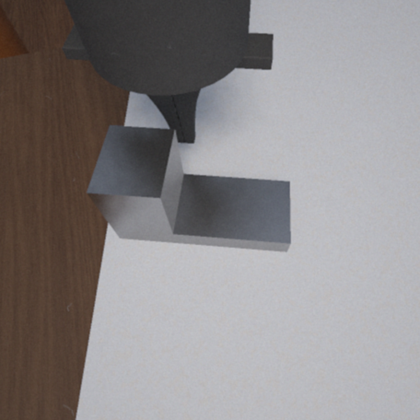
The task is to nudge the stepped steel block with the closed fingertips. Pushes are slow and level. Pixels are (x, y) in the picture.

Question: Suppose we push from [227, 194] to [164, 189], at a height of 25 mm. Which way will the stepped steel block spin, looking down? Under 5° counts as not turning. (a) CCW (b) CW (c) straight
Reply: c
